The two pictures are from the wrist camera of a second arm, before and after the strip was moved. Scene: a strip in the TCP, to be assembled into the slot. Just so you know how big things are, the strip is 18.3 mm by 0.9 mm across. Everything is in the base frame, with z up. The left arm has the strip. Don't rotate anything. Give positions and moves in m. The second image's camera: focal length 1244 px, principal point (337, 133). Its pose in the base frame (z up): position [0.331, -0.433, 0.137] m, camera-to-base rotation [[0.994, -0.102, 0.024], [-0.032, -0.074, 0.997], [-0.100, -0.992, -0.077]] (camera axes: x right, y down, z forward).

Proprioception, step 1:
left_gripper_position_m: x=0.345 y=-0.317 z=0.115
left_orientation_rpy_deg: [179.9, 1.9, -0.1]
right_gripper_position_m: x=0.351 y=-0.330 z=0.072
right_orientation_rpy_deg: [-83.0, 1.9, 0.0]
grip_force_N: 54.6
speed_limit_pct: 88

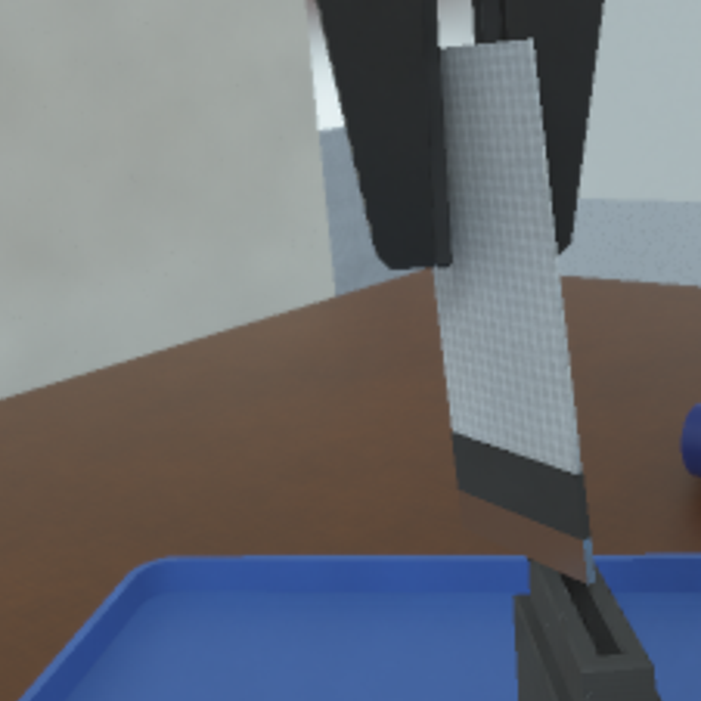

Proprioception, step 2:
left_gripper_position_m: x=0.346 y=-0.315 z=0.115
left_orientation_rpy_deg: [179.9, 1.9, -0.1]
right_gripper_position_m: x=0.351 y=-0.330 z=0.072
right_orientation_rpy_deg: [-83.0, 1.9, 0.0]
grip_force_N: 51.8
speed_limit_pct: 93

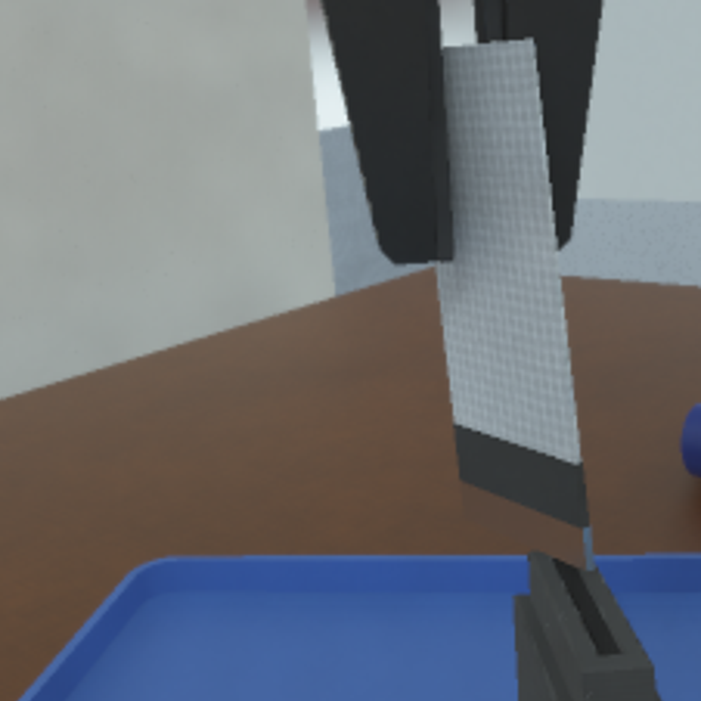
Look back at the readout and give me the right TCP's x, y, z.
x=0.351 y=-0.330 z=0.072
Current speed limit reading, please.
93%
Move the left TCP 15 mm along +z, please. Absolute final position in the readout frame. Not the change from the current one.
x=0.346 y=-0.315 z=0.130
